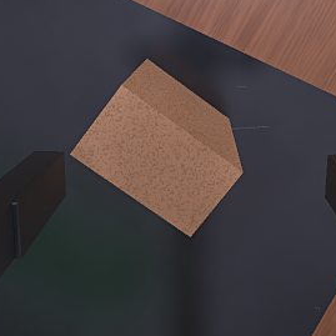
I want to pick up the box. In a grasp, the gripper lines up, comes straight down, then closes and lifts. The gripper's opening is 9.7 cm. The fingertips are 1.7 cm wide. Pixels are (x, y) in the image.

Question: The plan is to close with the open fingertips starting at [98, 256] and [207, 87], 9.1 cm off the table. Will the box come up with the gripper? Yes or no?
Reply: No
